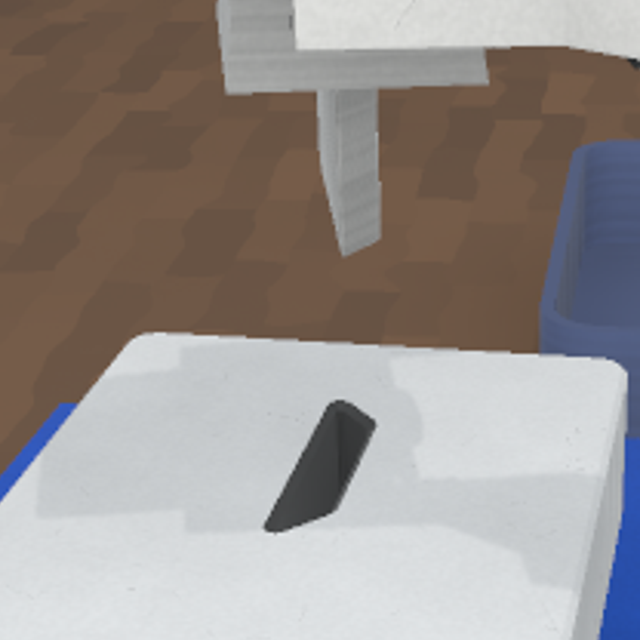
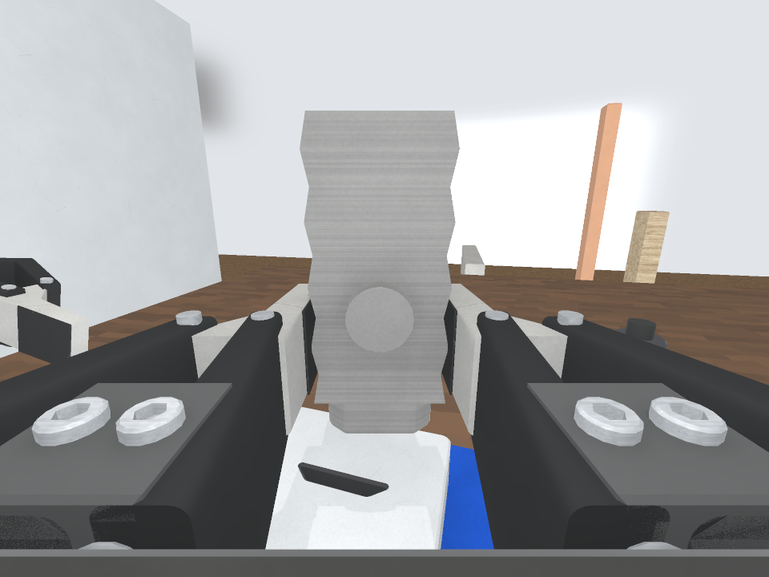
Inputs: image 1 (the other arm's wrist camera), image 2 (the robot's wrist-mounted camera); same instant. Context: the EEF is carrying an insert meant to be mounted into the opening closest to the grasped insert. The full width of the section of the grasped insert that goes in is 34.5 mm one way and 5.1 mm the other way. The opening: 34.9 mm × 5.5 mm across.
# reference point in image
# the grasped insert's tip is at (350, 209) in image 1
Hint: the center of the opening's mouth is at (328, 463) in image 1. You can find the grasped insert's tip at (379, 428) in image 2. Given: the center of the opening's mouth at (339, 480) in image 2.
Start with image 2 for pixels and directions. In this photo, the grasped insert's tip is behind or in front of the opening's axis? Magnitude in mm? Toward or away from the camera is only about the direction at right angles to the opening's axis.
In front, 6.2 mm
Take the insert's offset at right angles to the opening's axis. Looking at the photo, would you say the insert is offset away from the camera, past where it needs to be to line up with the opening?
No
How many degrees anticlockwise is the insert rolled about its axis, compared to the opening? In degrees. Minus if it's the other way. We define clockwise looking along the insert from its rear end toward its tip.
17
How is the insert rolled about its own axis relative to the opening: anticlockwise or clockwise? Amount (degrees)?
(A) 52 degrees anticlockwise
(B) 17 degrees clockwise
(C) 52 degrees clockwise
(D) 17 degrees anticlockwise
D
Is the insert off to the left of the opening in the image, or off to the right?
It's off to the right.
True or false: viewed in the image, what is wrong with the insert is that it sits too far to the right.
True
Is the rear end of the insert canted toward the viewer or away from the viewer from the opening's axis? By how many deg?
0 degrees
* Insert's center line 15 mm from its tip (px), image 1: (346, 85)
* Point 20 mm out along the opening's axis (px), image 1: (320, 307)
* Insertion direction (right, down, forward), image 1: [0.00, 0.86, 0.51]
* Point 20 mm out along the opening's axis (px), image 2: (337, 434)
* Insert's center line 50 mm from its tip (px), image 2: (379, 285)
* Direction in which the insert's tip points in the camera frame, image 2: [0.00, 0.97, 0.25]
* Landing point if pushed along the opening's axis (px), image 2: (379, 492)
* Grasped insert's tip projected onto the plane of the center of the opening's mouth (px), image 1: (358, 409)
